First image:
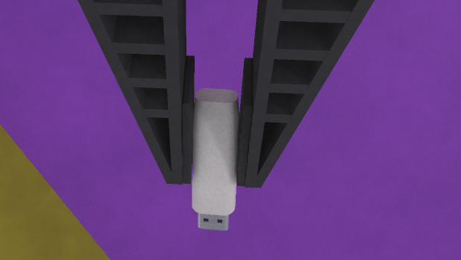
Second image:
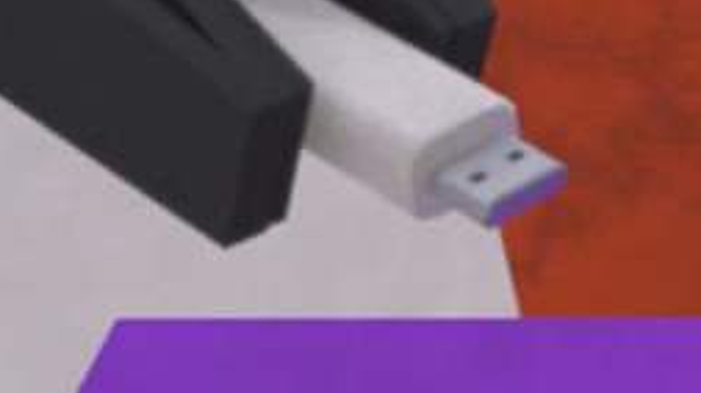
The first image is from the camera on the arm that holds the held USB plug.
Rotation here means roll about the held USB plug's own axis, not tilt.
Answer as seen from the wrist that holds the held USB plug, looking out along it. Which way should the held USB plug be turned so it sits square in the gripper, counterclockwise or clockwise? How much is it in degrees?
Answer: 5° counterclockwise
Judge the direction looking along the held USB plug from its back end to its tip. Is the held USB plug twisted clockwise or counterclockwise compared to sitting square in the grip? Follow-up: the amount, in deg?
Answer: 5° clockwise
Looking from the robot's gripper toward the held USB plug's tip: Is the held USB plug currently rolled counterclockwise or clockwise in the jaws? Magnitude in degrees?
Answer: 5° clockwise
